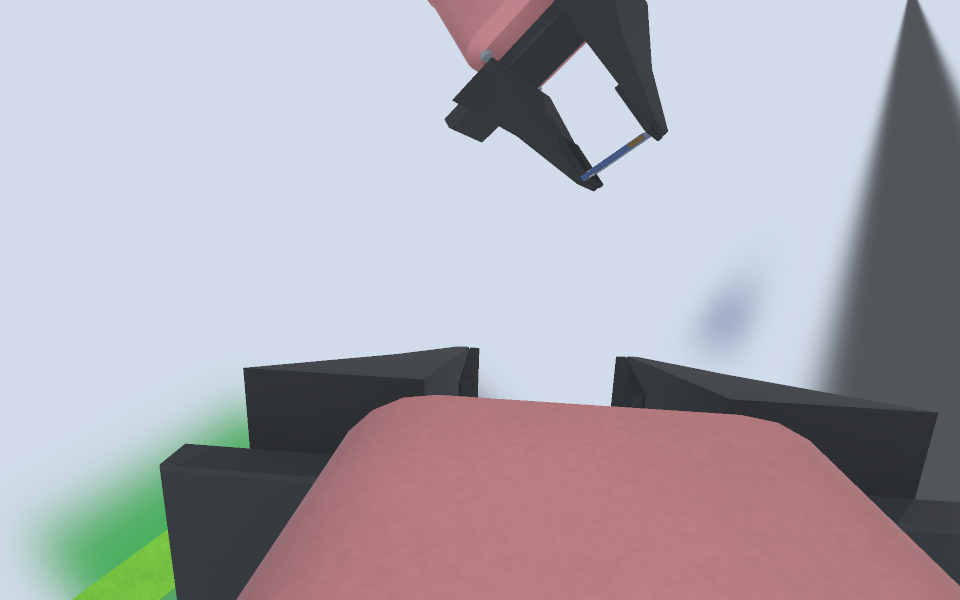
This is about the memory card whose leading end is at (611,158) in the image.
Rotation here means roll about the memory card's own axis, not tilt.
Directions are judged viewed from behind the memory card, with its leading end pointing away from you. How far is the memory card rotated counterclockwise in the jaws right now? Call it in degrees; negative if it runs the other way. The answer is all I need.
5

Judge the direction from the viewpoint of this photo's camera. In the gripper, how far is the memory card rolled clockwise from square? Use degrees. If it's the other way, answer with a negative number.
5

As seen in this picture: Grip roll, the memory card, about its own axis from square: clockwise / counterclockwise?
Clockwise

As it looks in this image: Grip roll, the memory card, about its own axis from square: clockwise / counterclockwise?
Clockwise
